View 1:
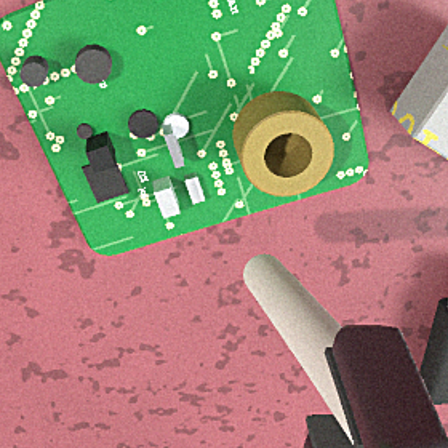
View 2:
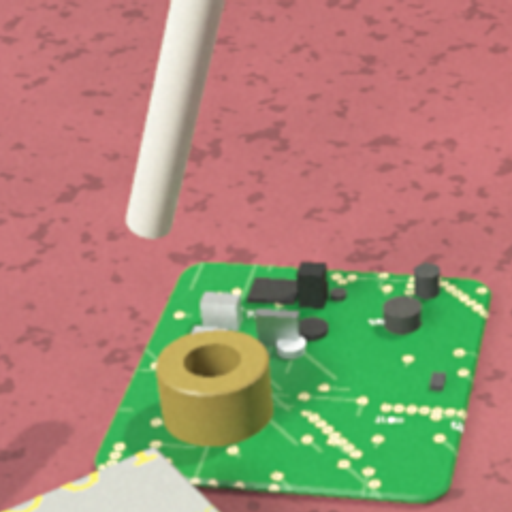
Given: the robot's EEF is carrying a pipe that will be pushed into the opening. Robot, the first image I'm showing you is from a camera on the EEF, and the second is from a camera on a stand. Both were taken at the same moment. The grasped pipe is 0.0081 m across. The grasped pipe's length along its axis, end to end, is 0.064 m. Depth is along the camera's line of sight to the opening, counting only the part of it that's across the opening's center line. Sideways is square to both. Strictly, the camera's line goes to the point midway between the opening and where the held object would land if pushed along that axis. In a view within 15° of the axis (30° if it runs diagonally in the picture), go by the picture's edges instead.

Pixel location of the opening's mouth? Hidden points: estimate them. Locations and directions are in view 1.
(288,155)
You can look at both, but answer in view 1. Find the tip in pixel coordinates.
(263,273)
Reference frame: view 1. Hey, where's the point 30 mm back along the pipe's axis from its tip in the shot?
(305,325)
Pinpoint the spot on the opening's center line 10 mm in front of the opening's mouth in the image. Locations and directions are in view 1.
(299,177)
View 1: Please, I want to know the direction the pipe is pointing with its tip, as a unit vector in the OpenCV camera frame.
[-0.01, -0.33, 0.94]
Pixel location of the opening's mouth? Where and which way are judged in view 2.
(212,360)
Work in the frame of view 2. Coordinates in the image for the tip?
(149,222)
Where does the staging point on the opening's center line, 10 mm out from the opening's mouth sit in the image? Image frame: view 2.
(206,314)
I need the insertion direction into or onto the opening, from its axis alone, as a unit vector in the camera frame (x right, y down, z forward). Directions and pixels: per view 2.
[0.01, 0.77, 0.64]
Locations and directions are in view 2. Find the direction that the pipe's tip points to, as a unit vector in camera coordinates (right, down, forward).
[-0.28, 0.61, 0.74]
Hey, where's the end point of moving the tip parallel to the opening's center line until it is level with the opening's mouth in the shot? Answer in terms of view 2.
(162,317)
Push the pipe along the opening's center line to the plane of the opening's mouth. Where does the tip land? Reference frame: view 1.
(247,219)
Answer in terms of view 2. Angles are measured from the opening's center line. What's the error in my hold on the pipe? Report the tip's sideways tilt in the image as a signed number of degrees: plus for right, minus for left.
-15.1°
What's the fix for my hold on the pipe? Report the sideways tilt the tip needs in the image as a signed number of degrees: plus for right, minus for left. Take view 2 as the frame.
15.1°
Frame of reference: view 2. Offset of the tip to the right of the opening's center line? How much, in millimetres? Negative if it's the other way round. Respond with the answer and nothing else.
-7.9
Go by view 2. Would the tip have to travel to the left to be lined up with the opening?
No
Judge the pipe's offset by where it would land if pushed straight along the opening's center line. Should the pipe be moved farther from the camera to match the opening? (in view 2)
No
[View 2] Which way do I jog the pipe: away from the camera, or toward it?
toward
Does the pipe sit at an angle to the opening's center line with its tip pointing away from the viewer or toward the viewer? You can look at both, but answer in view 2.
Away
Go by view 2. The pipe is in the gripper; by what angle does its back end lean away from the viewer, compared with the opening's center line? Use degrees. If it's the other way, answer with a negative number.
-13.6
